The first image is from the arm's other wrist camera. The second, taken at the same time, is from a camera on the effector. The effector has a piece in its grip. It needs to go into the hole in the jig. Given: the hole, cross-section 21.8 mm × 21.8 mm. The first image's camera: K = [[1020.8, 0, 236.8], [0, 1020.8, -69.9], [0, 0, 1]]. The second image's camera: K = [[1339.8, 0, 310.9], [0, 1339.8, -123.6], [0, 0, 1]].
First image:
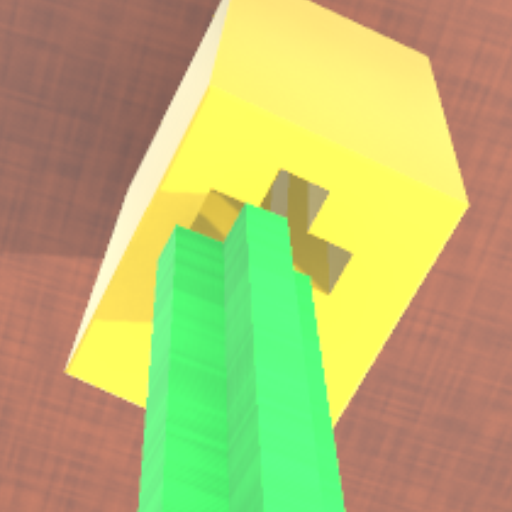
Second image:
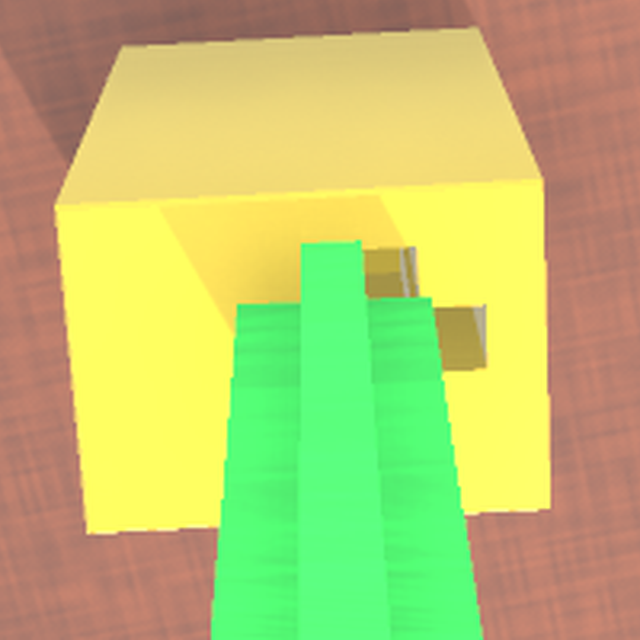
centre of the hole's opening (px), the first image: (270,242)
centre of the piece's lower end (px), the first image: (234,268)
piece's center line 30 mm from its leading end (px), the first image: (240,438)
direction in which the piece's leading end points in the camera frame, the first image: [-0.03, -0.32, 0.95]
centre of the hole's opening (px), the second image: (385,342)
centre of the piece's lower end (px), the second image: (335,325)
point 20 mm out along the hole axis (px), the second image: (398,457)
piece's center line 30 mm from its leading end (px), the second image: (343,545)
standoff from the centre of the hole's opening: 1 mm
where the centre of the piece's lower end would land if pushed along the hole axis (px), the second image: (335,319)
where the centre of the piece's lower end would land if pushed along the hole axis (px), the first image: (234,262)
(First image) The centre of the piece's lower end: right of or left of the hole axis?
left
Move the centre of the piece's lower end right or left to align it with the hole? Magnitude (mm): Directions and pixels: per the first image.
right, 5 mm
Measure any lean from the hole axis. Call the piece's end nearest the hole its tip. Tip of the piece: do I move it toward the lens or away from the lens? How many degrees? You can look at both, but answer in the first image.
Away from the lens, 3°
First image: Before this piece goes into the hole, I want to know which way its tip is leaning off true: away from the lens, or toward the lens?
Toward the lens
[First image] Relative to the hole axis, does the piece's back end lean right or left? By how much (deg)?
right, 6 degrees
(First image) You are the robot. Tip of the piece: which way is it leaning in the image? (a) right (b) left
b
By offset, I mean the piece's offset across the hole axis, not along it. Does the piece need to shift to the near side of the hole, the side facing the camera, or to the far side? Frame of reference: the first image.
near
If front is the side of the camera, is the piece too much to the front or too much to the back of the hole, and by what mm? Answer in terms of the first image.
Too much to the back, 4 mm.
